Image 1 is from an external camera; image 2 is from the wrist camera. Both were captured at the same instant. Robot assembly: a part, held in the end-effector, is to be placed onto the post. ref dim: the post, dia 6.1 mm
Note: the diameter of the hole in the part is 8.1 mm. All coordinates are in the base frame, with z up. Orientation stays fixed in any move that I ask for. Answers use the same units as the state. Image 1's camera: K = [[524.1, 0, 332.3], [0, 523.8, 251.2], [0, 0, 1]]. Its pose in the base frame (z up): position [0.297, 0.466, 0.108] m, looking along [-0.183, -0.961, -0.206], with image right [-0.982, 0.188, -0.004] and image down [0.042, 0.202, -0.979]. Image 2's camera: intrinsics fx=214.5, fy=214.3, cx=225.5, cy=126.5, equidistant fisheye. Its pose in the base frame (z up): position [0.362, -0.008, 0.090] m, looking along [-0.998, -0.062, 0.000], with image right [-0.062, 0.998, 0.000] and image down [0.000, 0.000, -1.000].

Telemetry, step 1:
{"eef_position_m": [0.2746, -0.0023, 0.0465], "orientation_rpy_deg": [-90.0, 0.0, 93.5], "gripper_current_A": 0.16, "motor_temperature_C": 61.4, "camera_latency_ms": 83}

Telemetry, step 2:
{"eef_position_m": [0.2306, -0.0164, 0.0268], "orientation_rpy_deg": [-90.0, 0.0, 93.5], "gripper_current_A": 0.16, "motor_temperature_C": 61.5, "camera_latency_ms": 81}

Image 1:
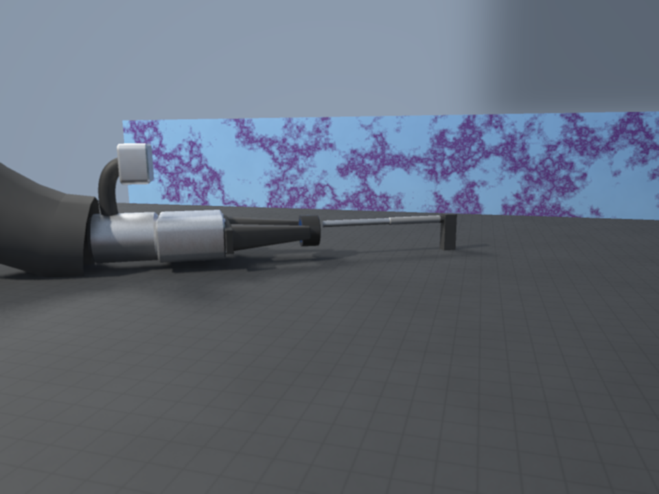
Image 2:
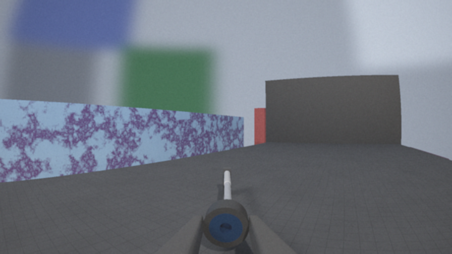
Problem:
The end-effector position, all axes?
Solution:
[0.2306, -0.0164, 0.0268]
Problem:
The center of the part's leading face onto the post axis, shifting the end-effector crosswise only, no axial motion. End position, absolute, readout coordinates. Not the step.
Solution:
[0.2305, -0.0155, 0.0326]
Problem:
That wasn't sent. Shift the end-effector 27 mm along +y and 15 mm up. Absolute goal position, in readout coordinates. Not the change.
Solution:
[0.2306, 0.0106, 0.0418]
